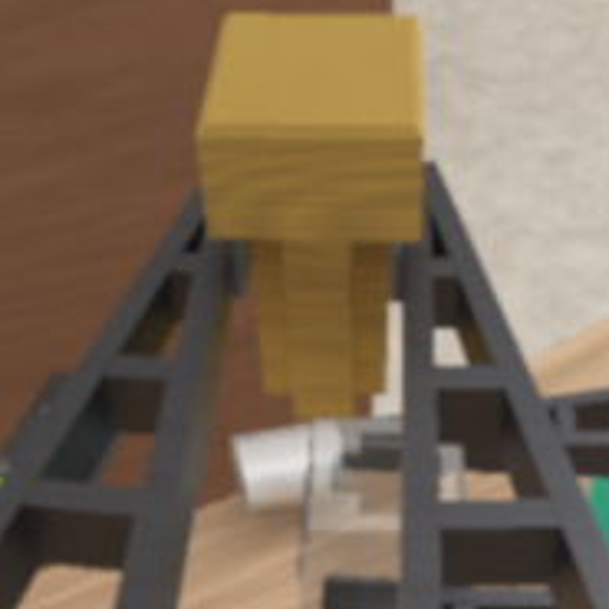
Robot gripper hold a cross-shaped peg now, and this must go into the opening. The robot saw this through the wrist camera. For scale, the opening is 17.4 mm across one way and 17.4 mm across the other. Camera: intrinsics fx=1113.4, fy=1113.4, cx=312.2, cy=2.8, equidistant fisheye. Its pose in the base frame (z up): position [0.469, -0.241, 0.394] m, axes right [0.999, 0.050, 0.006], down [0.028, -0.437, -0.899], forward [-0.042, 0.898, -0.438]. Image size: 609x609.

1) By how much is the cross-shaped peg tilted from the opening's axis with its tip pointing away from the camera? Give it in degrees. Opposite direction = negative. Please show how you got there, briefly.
Tip at (327, 372)
50 mm back along its center line: (316, 89)
If it were straight, that would be at (320, 67)
The difference has a component of 20.5 px toward the camera
At about 4.24 px/mm, that's 20.5 / 4.24 = 4.8 mm
Its back end leans asin(4.8 / 50) = 6° that way, so its tip points away from the camera
Final answer: +6

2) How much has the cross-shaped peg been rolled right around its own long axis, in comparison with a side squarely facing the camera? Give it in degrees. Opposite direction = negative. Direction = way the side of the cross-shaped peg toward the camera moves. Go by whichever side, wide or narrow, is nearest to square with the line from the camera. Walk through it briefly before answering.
Across its tip, its midline runs from (267, 371) to (387, 374)
Square to the camera, that would run from (267, 374) to (387, 370)
So it's rolled about 5° left
Final answer: -5

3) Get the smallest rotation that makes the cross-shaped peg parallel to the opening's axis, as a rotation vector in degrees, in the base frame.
[-6, 0, 0]

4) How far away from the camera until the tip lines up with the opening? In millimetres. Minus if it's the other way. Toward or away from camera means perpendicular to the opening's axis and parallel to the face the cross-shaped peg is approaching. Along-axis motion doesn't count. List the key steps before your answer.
Tip at (327, 372), opening at (385, 471)
Gap along the axis ≈ 27.8 mm
Pushed straight in, it lands at (330, 494)
Its miss has a component of 22.3 px toward the camera
Scale that way ≈ 4.67 px/mm
Offset = 22.3 / 4.67 = 4.8 mm
Final answer: +4.8

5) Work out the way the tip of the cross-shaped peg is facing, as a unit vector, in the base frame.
[0.03, 0.09, -1.00]

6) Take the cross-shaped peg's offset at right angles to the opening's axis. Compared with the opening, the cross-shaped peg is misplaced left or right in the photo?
Left

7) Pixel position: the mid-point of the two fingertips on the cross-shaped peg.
(325, 182)

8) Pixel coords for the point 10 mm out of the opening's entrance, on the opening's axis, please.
(387, 431)

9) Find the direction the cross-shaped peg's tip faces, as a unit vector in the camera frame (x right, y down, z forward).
[0.03, 0.86, 0.52]

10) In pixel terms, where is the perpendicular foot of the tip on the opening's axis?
(389, 350)
